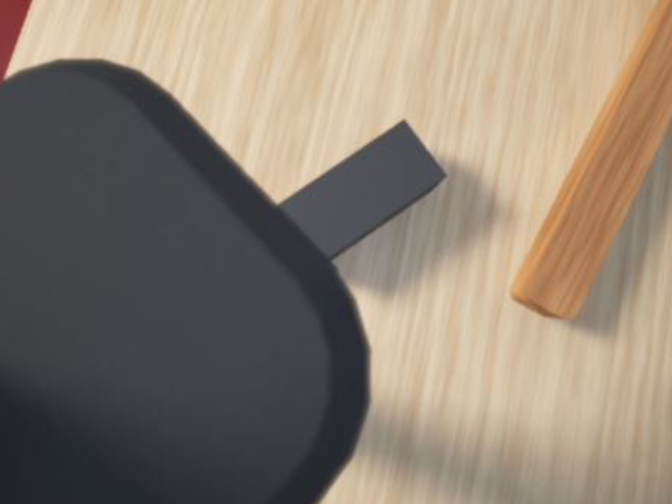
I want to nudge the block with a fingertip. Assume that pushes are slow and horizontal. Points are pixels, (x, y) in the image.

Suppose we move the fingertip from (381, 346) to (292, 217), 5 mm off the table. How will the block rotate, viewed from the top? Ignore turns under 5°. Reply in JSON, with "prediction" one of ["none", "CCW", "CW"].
{"prediction": "CW"}
